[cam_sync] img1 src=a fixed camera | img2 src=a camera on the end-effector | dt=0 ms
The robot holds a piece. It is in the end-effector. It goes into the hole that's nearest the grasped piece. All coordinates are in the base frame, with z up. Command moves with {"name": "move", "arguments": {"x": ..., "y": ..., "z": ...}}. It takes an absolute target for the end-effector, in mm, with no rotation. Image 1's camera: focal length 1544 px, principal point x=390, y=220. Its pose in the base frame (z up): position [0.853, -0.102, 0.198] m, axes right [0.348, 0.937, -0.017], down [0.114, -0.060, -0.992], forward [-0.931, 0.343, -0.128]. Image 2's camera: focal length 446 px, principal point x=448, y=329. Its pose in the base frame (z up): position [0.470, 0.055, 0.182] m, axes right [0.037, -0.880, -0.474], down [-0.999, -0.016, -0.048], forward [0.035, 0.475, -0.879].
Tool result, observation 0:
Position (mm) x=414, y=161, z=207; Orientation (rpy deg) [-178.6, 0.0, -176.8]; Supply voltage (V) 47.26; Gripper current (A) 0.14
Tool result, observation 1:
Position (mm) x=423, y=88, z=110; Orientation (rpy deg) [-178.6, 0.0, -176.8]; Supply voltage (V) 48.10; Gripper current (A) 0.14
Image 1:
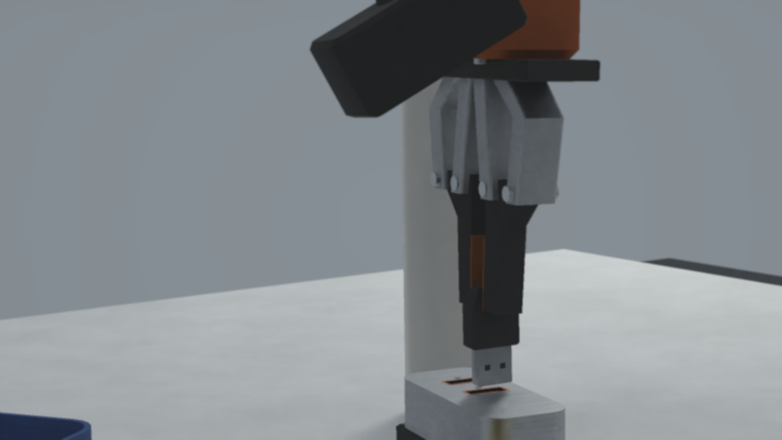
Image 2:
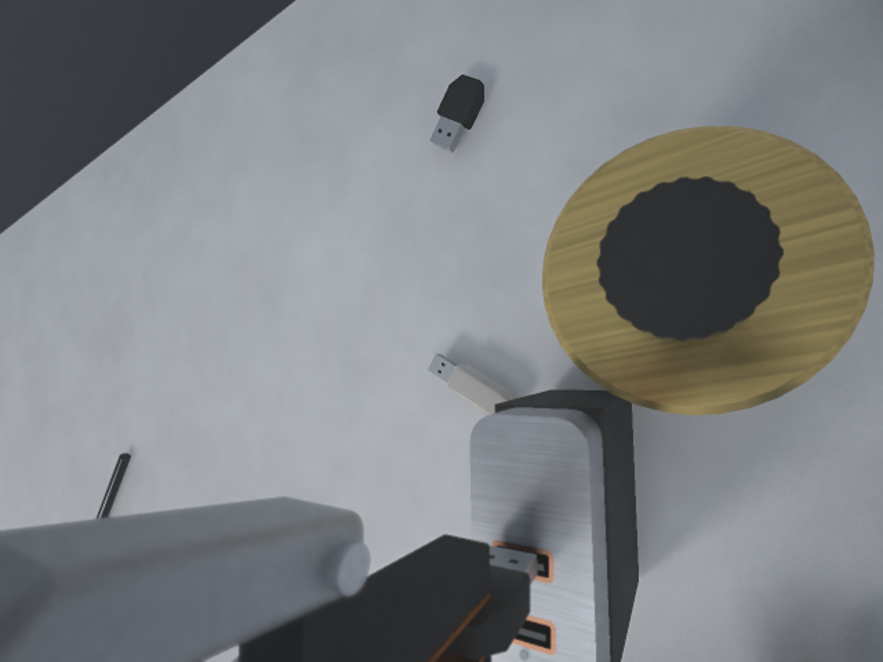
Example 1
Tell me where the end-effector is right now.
x=423, y=88, z=110

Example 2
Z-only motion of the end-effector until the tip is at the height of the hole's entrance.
{"name": "move", "arguments": {"x": 423, "y": 88, "z": 107}}

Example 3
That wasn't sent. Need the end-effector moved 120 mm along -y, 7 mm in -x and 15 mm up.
{"name": "move", "arguments": {"x": 416, "y": -32, "z": 125}}
